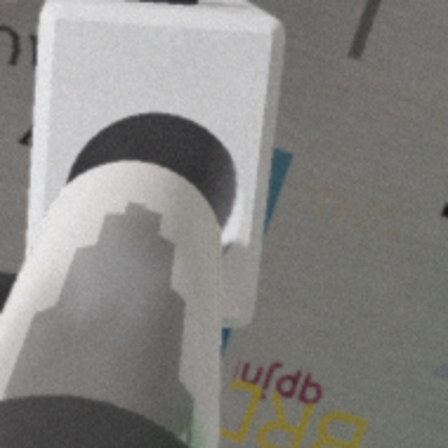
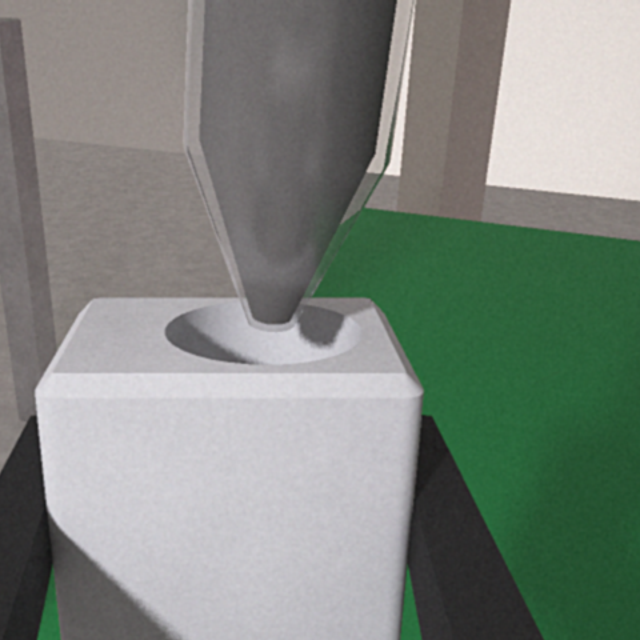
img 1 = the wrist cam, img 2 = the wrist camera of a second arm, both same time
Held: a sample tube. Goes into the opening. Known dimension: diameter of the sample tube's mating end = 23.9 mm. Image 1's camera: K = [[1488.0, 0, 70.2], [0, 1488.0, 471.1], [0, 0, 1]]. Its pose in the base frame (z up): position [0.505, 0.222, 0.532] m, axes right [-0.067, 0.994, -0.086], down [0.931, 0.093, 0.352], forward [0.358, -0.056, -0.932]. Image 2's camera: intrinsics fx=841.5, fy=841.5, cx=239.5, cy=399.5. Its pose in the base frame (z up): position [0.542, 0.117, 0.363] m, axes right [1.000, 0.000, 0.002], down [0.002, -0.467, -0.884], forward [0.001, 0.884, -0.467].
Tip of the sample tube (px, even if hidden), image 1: (139, 211)
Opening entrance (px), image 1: (153, 204)
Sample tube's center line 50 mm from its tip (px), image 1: (114, 325)
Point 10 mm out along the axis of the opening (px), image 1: (156, 217)
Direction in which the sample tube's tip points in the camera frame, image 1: [0.10, -0.41, 0.91]
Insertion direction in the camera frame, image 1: [0.01, -0.36, 0.93]
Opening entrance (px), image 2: (263, 329)
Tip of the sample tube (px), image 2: (270, 322)
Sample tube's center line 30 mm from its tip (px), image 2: (293, 72)
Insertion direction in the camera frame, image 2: [0.00, 0.92, 0.40]
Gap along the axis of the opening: 2 mm
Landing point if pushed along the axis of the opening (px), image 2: (270, 334)
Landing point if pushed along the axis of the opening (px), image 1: (139, 209)

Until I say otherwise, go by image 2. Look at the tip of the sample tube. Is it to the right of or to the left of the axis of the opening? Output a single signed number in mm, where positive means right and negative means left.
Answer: 1

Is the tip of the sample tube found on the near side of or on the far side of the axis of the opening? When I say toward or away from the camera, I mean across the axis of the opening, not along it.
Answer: Near side

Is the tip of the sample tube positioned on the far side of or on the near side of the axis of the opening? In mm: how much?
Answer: Near side, 2 mm

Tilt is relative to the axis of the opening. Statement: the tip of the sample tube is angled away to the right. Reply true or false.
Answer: false

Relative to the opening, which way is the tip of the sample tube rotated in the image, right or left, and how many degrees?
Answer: Left, 4 degrees

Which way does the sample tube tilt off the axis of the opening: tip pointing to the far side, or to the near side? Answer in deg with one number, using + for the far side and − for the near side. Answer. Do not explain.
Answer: 5

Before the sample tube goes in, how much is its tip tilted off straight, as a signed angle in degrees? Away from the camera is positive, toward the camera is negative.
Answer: +5°

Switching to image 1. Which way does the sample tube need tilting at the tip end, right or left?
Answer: Left

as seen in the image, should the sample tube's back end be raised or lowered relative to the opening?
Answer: it should be raised.

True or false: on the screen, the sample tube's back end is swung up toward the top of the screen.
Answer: False
